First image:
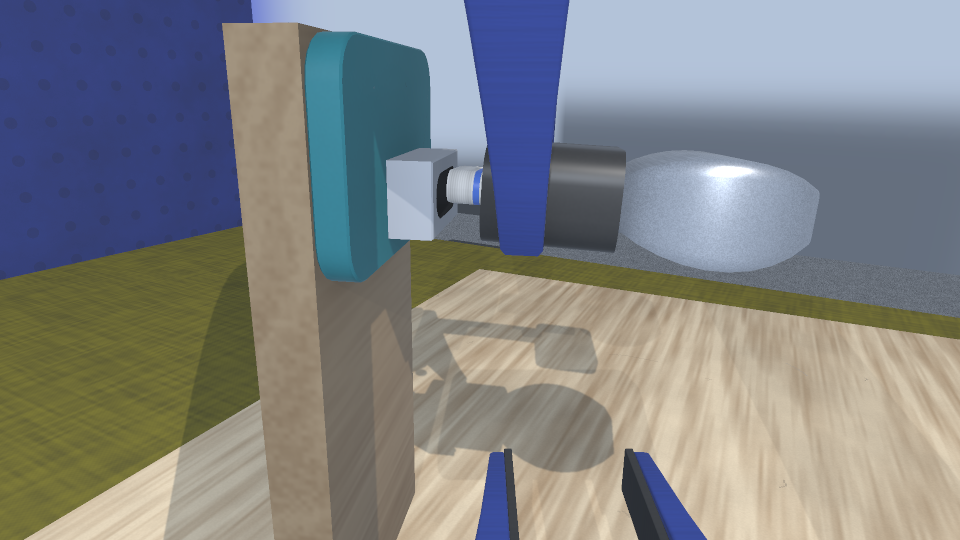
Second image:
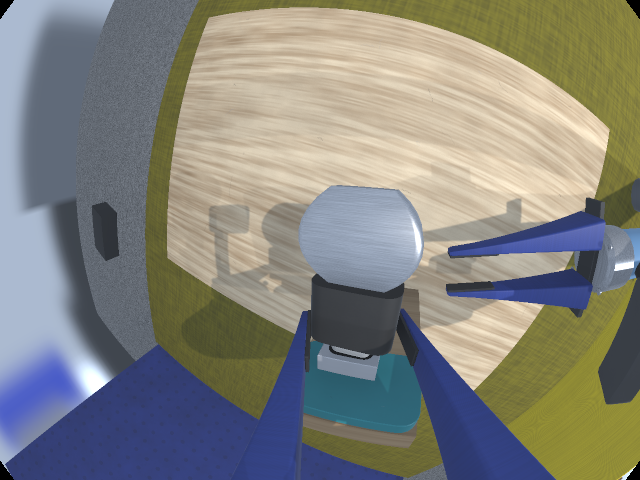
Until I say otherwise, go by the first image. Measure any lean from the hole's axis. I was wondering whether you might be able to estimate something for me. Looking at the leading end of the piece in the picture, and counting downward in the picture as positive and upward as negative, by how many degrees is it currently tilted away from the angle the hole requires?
-2°
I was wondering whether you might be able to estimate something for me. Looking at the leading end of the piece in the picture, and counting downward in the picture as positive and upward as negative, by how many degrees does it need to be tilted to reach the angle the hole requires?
+2°
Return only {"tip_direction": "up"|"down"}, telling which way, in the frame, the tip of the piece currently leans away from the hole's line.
{"tip_direction": "up"}
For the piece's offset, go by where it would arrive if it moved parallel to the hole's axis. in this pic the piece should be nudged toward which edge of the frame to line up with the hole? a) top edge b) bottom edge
b
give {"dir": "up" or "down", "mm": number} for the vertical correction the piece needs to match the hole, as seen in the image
{"dir": "down", "mm": 2.2}
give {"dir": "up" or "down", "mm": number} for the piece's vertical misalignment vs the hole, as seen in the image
{"dir": "up", "mm": 2.2}
